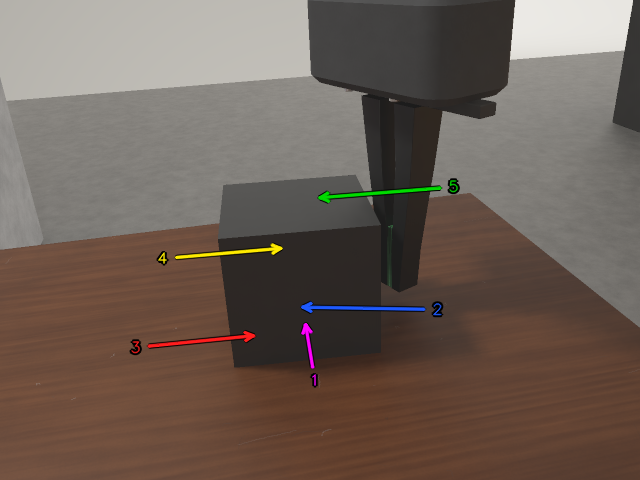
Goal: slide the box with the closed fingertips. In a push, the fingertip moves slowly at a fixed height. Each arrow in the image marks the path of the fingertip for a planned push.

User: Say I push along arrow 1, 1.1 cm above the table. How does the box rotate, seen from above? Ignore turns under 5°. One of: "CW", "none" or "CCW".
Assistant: none

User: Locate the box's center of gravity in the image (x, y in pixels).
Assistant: [298, 265]
